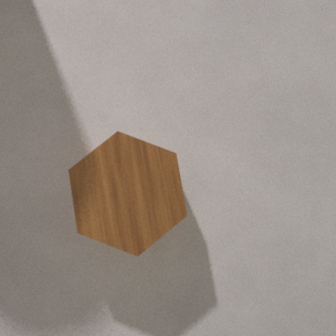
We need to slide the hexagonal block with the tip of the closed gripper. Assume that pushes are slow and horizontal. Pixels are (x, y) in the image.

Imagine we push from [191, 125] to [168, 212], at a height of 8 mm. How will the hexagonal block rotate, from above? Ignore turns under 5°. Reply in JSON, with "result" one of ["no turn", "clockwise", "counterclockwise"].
{"result": "clockwise"}
